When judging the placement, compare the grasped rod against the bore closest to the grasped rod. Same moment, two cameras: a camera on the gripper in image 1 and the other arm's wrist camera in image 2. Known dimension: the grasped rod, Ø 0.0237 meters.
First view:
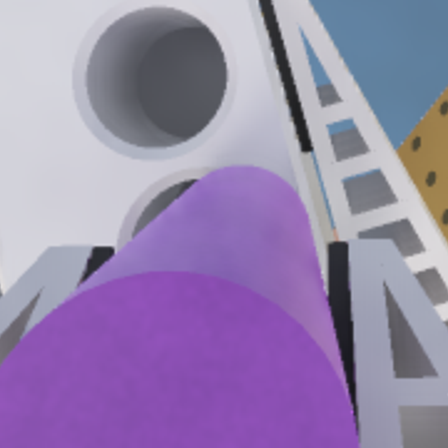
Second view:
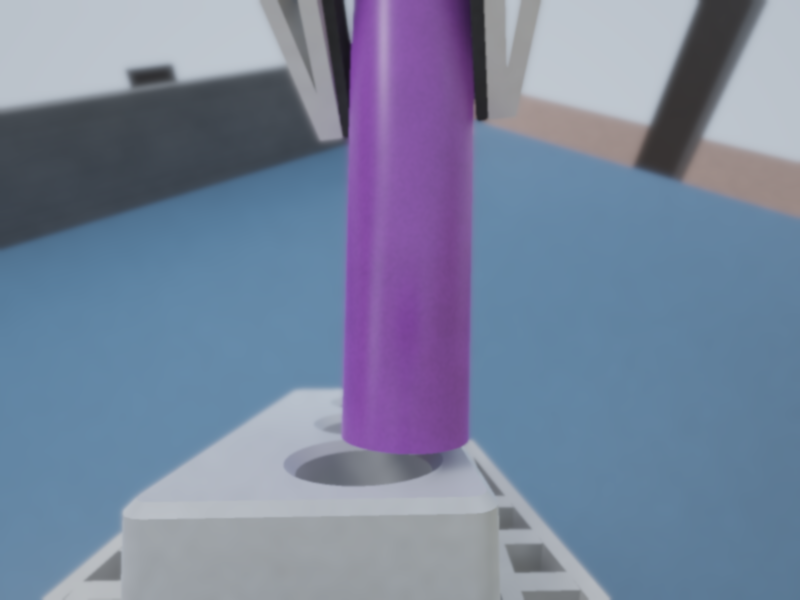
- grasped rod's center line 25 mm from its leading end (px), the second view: [407, 301]
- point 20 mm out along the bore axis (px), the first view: [186, 272]
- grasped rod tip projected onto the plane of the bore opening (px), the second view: [405, 455]
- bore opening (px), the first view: [200, 254]
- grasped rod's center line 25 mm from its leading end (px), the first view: [233, 258]
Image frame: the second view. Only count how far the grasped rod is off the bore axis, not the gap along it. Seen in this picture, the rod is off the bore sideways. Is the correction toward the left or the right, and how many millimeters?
Toward the left, 7.6 mm
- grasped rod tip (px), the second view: [404, 435]
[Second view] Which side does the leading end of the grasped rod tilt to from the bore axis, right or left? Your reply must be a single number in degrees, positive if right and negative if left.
-2
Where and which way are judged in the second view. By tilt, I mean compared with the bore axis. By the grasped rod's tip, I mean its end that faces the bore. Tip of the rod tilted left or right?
Left
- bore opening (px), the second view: [364, 457]
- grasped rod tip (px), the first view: [240, 237]
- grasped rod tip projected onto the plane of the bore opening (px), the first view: [242, 234]
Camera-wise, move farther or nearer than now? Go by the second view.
Nearer
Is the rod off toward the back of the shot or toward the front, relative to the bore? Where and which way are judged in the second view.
Toward the back
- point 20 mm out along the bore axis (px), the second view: [363, 348]
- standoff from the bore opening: 3.7 mm
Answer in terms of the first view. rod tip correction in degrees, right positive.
2
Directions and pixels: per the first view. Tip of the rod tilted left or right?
Left
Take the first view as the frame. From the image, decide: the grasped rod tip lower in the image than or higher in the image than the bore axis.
higher
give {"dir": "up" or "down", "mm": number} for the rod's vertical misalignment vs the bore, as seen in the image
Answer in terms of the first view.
{"dir": "up", "mm": 3.1}
